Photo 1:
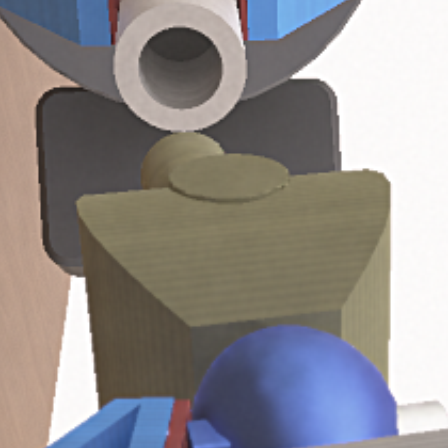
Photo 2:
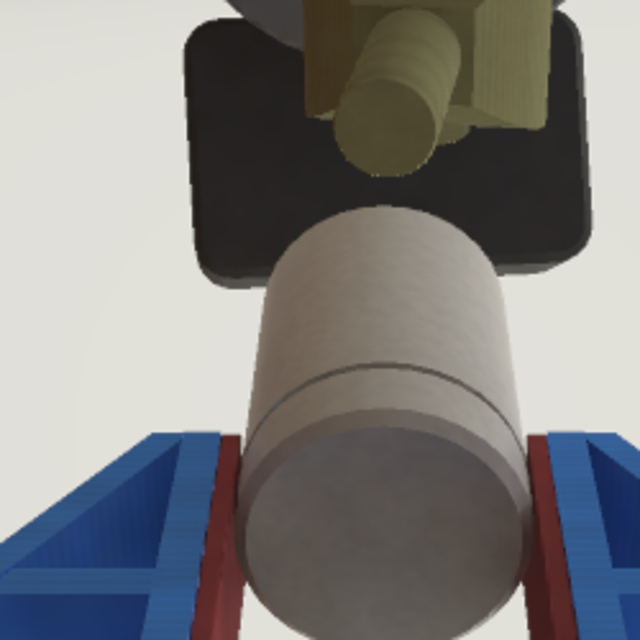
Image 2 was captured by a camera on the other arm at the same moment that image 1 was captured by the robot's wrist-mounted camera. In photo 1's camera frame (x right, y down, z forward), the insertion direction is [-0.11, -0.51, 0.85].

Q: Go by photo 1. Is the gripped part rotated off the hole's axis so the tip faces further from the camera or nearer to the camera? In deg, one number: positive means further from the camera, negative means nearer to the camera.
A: 1

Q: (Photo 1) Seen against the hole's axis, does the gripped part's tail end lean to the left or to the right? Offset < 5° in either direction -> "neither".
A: right

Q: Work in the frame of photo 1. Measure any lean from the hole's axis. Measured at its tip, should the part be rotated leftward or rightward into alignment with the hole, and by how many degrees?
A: Rightward, 8°

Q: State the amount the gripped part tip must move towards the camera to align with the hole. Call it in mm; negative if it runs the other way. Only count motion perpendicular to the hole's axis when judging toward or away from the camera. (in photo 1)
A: 0

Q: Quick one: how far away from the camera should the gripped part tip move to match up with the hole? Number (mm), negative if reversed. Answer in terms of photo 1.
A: 0
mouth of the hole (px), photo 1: (180, 68)
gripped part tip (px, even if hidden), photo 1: (185, 173)
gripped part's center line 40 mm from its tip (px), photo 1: (272, 380)
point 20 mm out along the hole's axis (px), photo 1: (182, 130)
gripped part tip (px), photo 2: (384, 129)
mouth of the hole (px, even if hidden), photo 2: (384, 318)
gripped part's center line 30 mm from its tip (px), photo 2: (428, 14)
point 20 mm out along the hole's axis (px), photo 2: (384, 188)
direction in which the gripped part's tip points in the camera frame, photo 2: [-0.14, 0.51, -0.85]
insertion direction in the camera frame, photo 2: [0.00, 0.52, -0.85]
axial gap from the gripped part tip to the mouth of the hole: 32 mm
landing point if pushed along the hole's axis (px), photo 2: (385, 323)
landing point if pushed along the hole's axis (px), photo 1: (181, 65)

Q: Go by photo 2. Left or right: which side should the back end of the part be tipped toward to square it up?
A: Left

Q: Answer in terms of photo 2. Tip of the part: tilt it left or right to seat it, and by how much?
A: Right by 8°
